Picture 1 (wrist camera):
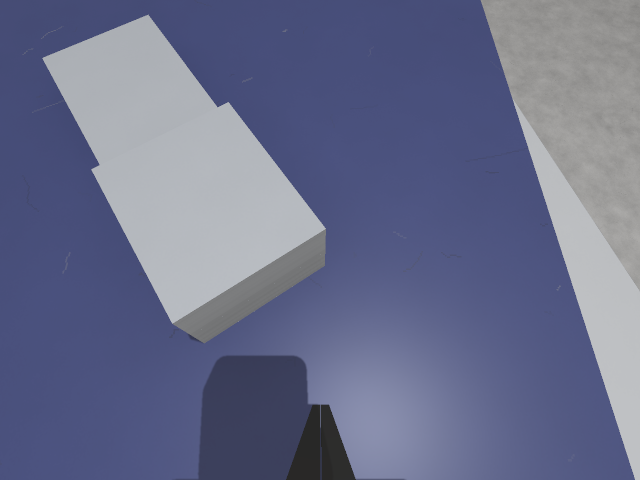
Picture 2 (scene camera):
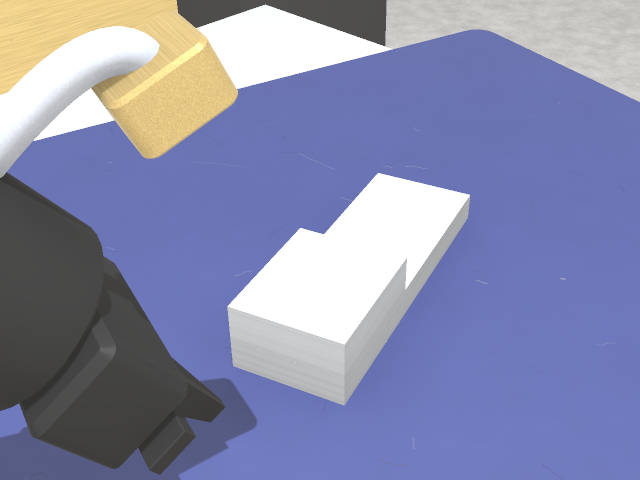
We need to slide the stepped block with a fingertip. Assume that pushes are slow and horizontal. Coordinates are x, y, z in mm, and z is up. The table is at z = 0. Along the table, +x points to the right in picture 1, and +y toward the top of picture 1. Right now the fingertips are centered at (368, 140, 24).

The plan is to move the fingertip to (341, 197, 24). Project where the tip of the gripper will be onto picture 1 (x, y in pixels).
(246, 245)

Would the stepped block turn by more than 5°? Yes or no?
No
